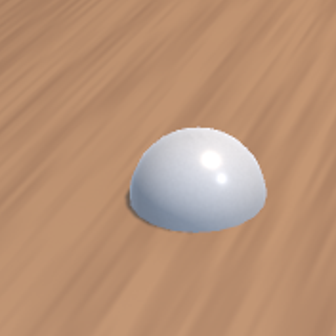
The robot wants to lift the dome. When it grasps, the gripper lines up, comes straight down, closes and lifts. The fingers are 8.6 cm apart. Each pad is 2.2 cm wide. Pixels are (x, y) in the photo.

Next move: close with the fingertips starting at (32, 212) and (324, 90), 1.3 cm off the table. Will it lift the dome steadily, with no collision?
No
